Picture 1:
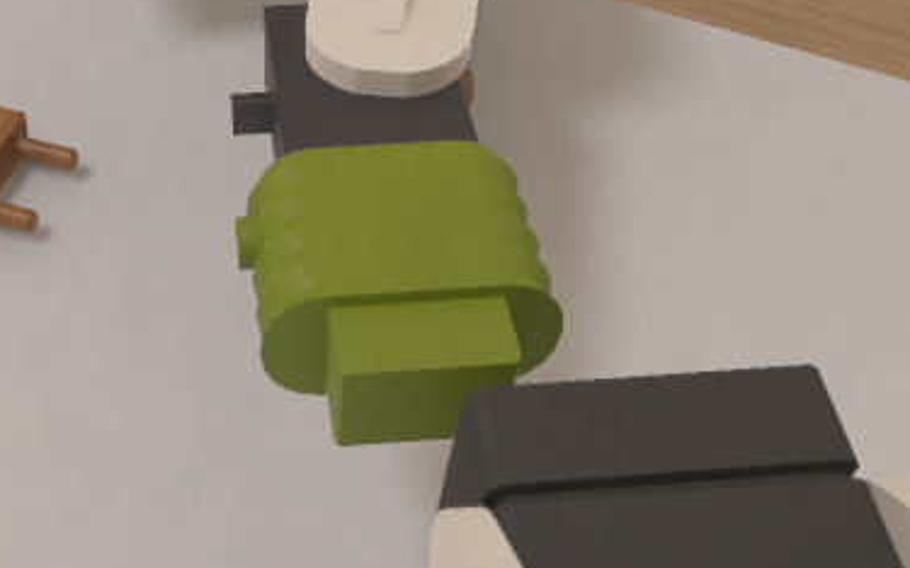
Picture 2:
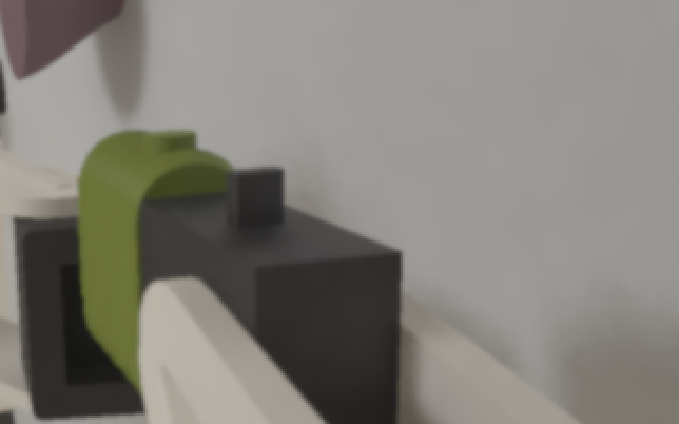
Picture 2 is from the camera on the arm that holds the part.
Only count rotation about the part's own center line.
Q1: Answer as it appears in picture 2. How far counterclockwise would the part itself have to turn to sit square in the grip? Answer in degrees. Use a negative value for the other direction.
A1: 0.6
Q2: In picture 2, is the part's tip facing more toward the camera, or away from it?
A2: away
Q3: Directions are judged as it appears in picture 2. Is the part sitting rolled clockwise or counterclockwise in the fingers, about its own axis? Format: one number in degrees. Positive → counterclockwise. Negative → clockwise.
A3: -0.6
